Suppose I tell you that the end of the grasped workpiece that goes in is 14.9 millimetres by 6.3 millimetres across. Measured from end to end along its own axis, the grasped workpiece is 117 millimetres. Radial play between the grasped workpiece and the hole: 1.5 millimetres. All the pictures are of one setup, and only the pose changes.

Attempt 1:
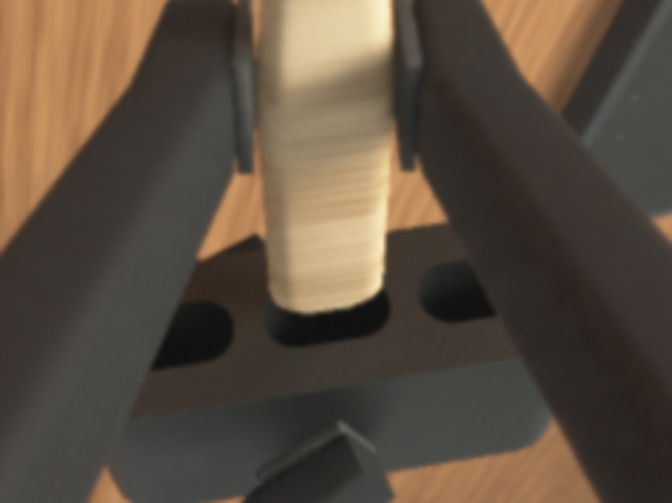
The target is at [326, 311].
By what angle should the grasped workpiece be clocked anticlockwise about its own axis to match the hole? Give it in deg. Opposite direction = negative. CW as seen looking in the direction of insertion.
0
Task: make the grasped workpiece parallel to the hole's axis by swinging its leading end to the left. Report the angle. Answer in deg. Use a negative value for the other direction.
0
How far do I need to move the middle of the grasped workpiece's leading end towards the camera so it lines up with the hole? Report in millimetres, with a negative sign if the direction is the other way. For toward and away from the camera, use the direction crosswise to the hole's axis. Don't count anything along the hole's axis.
-0.1
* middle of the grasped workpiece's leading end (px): [325, 297]
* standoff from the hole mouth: 4.6 mm

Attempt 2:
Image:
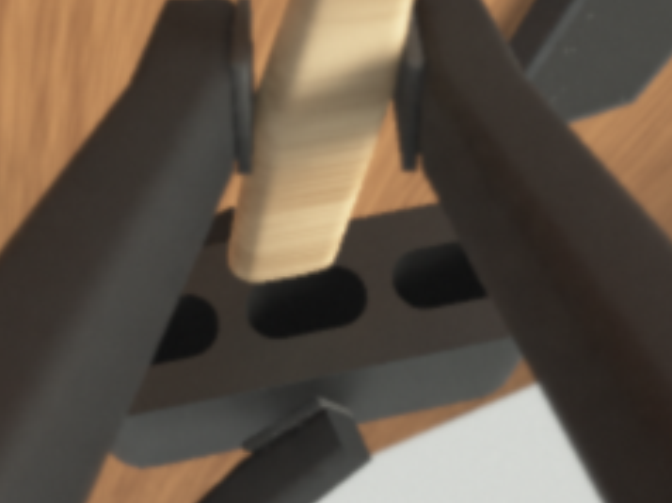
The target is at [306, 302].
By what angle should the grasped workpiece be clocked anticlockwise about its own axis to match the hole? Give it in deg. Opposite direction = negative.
-2
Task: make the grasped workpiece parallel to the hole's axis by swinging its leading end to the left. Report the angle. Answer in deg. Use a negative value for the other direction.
-6
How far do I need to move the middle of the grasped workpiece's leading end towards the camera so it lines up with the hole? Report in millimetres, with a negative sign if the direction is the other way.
2.0
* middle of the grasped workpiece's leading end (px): [279, 264]
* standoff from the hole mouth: 10.0 mm

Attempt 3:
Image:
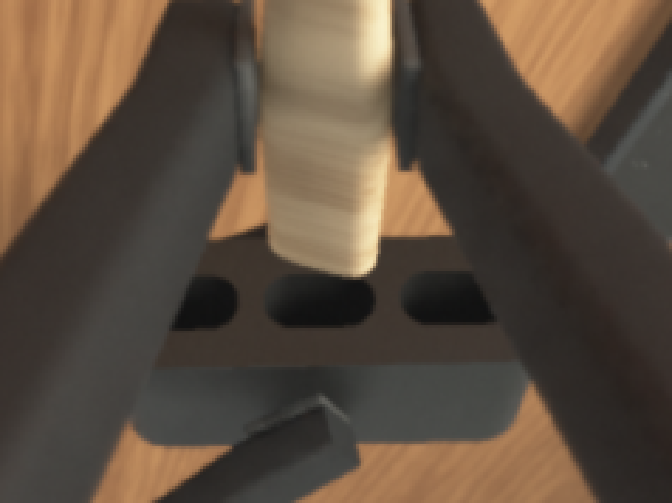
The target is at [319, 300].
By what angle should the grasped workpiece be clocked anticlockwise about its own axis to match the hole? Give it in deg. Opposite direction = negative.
17
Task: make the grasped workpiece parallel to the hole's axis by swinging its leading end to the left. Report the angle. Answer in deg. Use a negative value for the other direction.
0
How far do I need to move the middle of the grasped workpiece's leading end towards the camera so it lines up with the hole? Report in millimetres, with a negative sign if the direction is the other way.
-5.7
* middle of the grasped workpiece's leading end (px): [322, 256]
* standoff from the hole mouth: 26.0 mm

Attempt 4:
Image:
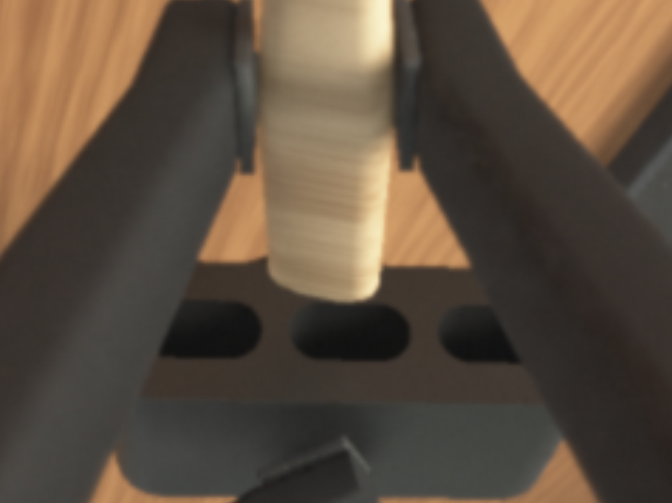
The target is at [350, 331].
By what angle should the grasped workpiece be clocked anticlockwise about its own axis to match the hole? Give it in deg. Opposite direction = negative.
14
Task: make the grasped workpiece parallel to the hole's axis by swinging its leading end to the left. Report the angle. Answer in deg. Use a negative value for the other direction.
4
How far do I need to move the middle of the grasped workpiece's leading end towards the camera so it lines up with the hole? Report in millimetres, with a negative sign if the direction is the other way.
-1.1
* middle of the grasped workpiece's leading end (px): [323, 284]
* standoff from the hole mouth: 13.5 mm

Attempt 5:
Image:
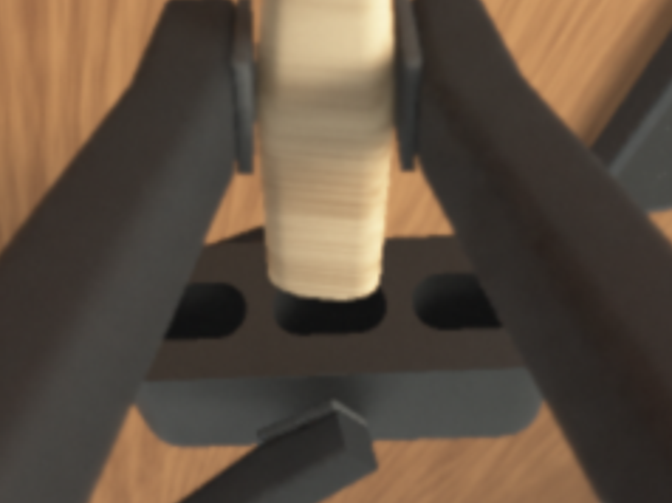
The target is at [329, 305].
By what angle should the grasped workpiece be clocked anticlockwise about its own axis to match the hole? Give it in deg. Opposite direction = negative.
7
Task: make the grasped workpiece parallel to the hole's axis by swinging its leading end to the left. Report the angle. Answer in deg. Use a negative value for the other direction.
-3
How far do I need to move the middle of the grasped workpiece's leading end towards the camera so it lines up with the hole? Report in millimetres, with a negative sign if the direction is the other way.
-5.9
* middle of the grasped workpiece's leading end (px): [323, 284]
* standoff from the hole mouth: 22.6 mm

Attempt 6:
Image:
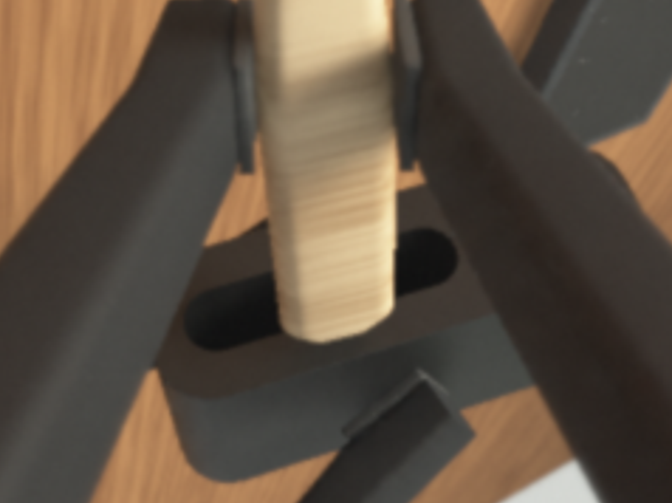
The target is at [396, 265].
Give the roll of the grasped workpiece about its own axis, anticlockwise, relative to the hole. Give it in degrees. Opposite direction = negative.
-3
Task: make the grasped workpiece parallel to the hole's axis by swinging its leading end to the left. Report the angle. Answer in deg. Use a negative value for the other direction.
3
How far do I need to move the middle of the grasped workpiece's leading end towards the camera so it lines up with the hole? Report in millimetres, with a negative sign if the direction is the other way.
-11.5
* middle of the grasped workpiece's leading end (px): [337, 325]
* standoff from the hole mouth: 3.9 mm
